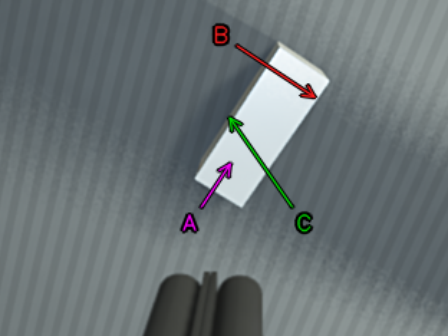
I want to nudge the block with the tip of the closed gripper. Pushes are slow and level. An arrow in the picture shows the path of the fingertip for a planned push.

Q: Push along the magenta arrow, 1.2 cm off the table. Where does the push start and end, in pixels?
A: From [201, 207] to [230, 164]

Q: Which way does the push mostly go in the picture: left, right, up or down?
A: up

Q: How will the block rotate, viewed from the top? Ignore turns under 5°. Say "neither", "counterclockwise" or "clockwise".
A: neither
